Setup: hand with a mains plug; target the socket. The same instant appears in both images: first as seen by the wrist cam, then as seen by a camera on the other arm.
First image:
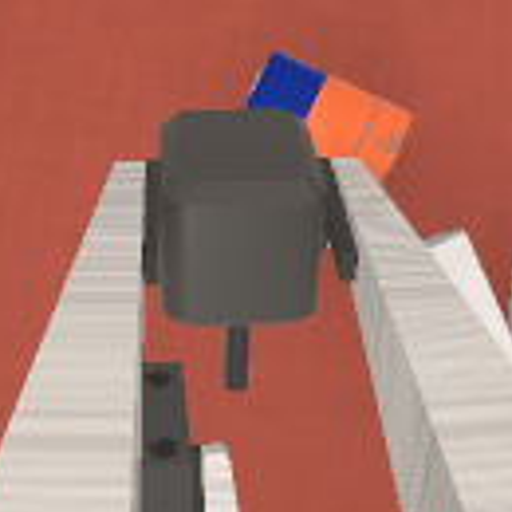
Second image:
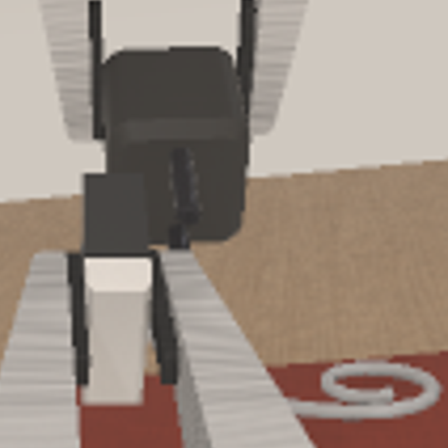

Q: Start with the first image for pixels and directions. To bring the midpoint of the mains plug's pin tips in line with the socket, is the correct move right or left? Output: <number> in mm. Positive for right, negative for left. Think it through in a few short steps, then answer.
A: Tip at [233, 353], socket at [161, 411]
Gap along the axis ≈ 5.0 mm
Pushed straight in, it lands at [232, 374]
Its miss has a component of 71.2 px right
Scale that way ≈ 5.42 px/mm
Offset = 71.2 / 5.42 = 13.1 mm
Final answer: -13.1
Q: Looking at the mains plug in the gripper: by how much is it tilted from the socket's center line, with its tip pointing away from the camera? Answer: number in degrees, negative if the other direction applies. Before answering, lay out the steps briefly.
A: Tip at [233, 353]
30 mm back along its center line: [237, 216]
If it were straight, that would be at [237, 216]
The difference has a component of 0.0 px toward the camera
At about 3.01 px/mm, that's 0.0 / 3.01 = 0.0 mm
Its back end leans asin(0.0 / 30) = 0° that way
Final answer: 0
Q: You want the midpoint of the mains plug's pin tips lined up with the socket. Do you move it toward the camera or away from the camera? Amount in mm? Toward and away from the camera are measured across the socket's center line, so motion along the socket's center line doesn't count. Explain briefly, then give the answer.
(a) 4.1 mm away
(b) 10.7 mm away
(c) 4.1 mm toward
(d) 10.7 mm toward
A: The first image: tip at [233, 353], socket at [161, 411]
The second image: tip at [186, 257], socket at [110, 238]
Let g be the gap along the axis, d the offset away from the first image's camera, and s the offset to the right in the first image
s ≈ 13.1 mm
In the first image it looks 10.4 mm out along the axis: 0.74 g + 0.67 d - 0.03 s = 10.4
In the second image it looks -4.0 mm out along the axis: 0.7 g - 0.71 d + 0.01 s = -4.0
Solving: g = 4.9 mm, d = 10.7 mm
Final answer: d
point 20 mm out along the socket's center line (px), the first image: [159, 323]
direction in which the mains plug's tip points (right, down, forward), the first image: [-0.01, 0.91, 0.41]
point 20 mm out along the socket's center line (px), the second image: [105, 160]
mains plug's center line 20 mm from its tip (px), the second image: [177, 181]
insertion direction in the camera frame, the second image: [0.00, 0.68, -0.74]
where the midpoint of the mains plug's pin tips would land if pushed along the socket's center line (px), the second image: [189, 278]
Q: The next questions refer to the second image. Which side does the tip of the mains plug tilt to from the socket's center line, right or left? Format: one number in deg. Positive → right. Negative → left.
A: 0
